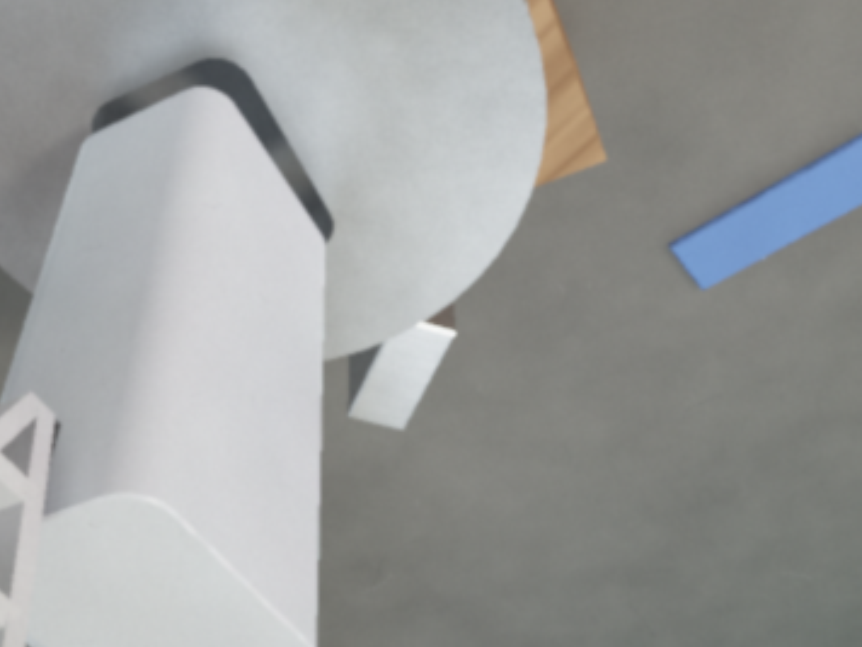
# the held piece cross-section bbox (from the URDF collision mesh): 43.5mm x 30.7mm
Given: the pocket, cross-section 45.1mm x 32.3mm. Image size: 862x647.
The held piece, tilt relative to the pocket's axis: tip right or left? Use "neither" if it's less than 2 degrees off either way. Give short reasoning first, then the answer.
Tip at (207, 203)
50 mm back along its center line: (176, 400)
If it were straight, that would be at (169, 392)
The difference has a component of 8.6 px right
At about 6.77 px/mm, that's 8.6 / 6.77 = 1.3 mm
Its rear end leans asin(1.3 / 50) = 1° that way, so its tip points left
So: neither
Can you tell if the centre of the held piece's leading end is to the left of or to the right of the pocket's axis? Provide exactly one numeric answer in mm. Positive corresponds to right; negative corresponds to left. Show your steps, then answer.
Tip at (207, 203), pocket at (217, 180)
Gap along the axis ≈ 6.9 mm
Pushed straight in, it lands at (211, 182)
Its miss has a component of 5.1 px left
Scale that way ≈ 5.37 px/mm
Offset = 5.1 / 5.37 = 0.9 mm
So: -0.9
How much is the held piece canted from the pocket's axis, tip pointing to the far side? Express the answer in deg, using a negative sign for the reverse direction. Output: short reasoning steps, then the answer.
Tip at (207, 203)
50 mm back along its center line: (176, 400)
If it were straight, that would be at (169, 392)
The difference has a component of 7.5 px to the far side
At about 4.72 px/mm, that's 7.5 / 4.72 = 1.6 mm
Its rear end leans asin(1.6 / 50) = 2° that way, so its tip points to the near side
So: -2
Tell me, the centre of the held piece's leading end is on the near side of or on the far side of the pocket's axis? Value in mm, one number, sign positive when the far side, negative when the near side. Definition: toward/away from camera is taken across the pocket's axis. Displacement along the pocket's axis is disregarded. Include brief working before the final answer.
Tip at (207, 203), pocket at (217, 180)
Gap along the axis ≈ 6.9 mm
Pushed straight in, it lands at (211, 182)
Its miss has a component of 3.7 px to the far side
Scale that way ≈ 4.43 px/mm
Offset = 3.7 / 4.43 = 0.8 mm
So: +0.8
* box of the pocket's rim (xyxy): [76, 45, 346, 293]
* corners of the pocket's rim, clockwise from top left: (76, 115), (232, 45), (346, 239), (204, 293)
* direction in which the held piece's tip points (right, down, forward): [-0.02, -0.69, 0.73]
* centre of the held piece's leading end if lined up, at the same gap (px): (213, 200)
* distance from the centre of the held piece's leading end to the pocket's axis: 1.3 mm
